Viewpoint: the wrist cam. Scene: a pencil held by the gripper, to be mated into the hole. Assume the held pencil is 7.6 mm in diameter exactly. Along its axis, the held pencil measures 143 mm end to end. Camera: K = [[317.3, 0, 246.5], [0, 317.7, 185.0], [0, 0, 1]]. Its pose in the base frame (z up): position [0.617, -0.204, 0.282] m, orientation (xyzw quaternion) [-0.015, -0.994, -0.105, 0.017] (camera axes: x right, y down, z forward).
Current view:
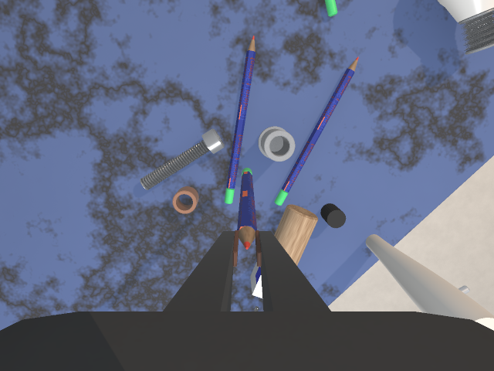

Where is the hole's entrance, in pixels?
[279, 146]

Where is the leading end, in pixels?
[246, 172]

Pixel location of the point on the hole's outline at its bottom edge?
[279, 156]

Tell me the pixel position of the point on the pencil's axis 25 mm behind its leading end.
[246, 178]

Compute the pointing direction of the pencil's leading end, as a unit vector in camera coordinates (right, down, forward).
[0.00, -0.21, 0.98]

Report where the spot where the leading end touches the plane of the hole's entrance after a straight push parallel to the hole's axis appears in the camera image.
[246, 171]

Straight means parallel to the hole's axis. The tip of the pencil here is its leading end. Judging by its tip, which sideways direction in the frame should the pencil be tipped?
Left

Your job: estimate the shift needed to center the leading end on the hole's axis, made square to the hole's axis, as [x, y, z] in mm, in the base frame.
[-26.1, -18.7, 0.0]

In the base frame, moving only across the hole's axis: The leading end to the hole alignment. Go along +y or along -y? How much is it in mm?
18.7 mm -y

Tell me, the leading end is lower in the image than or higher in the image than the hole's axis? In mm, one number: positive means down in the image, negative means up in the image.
19.4

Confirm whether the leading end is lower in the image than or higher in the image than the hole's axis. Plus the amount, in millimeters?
19.4 mm lower

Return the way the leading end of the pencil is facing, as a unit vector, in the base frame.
[-0.04, 0.00, -1.00]

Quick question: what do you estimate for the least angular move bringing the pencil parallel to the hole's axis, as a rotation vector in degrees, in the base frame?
[0, -2, 0]
